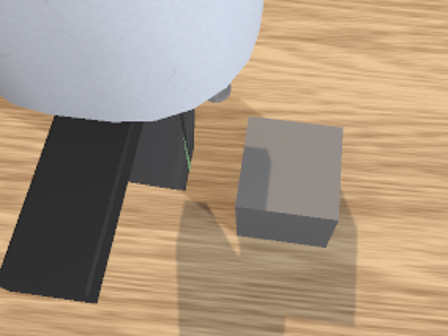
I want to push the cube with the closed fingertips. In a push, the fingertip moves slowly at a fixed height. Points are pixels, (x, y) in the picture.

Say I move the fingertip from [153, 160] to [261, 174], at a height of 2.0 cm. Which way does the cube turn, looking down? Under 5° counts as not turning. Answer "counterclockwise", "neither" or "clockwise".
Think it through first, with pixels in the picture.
In the picture, it goes mostly right.
The center of mass is at [288, 183]. Projected to the push's height, it's at [289, 176].
The push's line passes through the center of mass.
Pushing right, through the center of mass, slides it with almost no turn.
Answer: neither
